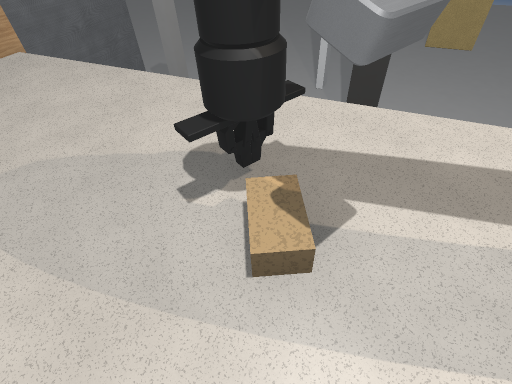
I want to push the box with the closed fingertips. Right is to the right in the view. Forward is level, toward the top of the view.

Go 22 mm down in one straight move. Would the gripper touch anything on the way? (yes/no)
yes
